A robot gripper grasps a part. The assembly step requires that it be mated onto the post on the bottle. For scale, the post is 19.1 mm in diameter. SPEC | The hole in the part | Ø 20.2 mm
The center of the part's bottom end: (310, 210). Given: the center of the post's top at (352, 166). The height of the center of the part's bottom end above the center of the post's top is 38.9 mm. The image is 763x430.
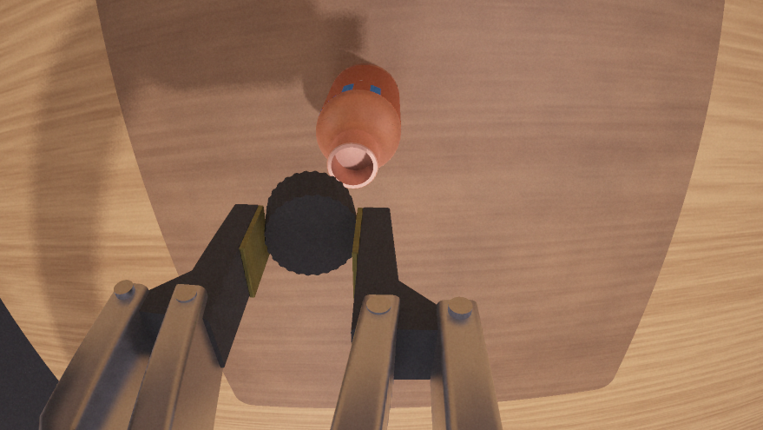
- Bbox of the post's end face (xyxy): [326, 143, 378, 189]
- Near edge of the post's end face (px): (358, 143)
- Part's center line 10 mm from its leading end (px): (311, 229)
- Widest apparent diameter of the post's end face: 52 px
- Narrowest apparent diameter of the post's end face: 46 px
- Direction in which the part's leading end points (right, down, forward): [-0.19, -0.50, 0.84]
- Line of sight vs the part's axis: 30 deg
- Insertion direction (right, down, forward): [0.01, -0.54, 0.84]
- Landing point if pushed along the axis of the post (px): (327, 153)
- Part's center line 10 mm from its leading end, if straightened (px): (304, 230)
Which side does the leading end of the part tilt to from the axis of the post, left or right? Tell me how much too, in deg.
Left, 11 deg
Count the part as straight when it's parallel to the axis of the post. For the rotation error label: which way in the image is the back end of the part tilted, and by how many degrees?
Right, 11°
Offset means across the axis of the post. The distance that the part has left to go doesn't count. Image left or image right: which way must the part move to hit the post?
Image right
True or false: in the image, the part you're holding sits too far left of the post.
True
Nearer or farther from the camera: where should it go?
farther
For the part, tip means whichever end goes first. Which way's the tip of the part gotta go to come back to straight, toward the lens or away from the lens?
Toward
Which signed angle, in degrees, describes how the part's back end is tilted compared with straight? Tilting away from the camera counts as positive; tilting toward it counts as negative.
-5°
